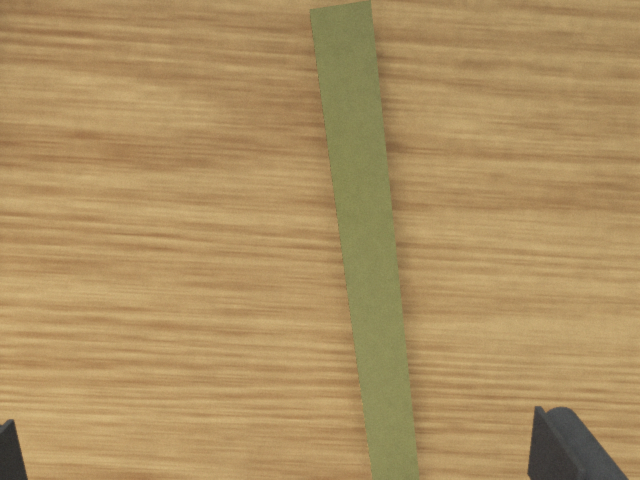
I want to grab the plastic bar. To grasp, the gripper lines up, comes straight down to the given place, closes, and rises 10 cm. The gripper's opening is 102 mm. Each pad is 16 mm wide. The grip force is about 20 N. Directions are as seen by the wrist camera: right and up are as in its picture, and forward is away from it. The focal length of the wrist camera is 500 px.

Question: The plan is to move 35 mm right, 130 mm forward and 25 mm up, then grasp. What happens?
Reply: It's held firmly, and lifts cleanly.
